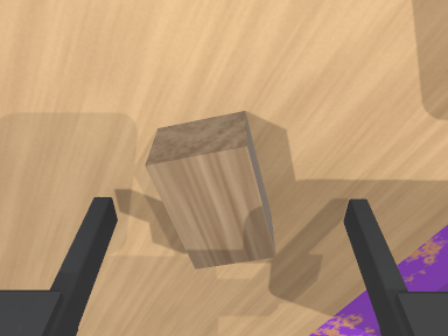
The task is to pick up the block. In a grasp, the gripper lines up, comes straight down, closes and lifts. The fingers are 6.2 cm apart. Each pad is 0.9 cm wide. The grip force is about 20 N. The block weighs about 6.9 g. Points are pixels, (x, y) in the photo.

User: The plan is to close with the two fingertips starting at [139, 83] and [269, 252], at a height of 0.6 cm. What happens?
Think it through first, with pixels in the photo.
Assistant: Way in: clear.
The fingers overlap it by 0.8 cm from their tips.
Width at the pads: 3.8 cm
Once gripped, the pads press on it about 15° from head-on.
Weight: about 6.9 g
Center of mass: [218, 194], 0.1 cm horizontally from the middle of where it's gripped
The pads can hold that.
Answer: It's held firmly, and lifts cleanly.
